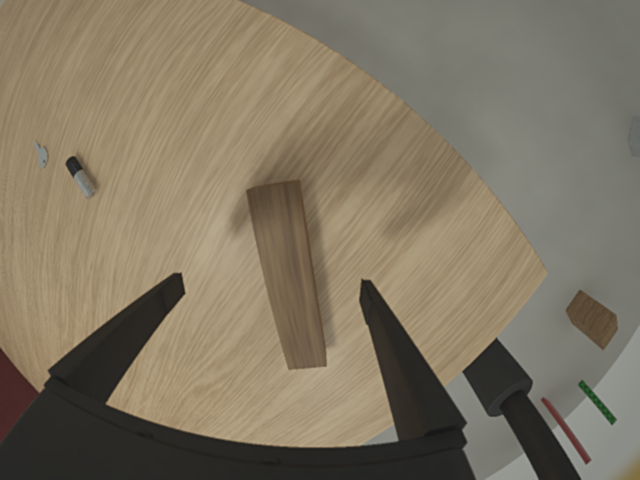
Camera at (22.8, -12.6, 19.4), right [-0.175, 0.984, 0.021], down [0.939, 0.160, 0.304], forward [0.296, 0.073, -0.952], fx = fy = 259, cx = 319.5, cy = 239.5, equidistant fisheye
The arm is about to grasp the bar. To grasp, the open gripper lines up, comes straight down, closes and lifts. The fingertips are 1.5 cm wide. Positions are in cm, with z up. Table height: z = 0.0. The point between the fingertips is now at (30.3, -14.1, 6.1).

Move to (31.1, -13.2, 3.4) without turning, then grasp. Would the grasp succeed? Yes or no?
No

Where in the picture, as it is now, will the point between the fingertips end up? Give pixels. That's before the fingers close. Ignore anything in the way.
(285, 280)

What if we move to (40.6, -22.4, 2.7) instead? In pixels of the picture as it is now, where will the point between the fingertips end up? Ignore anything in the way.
(180, 347)

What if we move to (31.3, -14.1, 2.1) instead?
(274, 273)

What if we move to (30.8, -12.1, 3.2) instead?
(301, 278)

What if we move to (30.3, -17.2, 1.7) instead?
(237, 252)

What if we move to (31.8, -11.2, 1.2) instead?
(312, 280)

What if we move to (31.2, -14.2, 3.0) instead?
(272, 277)

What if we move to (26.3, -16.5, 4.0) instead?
(241, 207)

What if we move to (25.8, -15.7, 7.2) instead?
(241, 211)
